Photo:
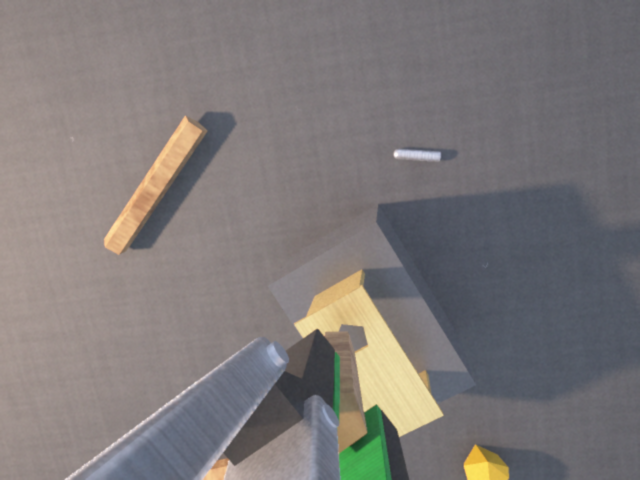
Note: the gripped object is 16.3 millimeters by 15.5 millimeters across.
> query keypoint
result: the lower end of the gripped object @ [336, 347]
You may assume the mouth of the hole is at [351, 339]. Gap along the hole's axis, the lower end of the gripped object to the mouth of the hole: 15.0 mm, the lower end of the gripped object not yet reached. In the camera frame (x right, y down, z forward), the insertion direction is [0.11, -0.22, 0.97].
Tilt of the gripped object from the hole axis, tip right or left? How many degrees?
2.3° left
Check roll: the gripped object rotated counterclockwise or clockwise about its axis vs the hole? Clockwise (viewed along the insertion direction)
counterclockwise
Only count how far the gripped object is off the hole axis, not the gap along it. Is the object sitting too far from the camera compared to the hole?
No
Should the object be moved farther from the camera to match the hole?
Yes
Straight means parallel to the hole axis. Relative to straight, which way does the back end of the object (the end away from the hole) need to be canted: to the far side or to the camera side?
Far side
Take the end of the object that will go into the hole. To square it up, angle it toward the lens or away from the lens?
Toward the lens
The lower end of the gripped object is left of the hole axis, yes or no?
yes
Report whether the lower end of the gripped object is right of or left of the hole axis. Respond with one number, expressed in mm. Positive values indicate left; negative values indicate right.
5.8
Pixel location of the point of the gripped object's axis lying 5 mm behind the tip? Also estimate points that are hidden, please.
[336, 349]
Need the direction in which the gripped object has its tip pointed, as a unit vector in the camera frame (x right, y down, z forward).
[0.02, 0.03, 1.00]
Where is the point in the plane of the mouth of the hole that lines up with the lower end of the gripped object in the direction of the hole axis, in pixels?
[339, 333]
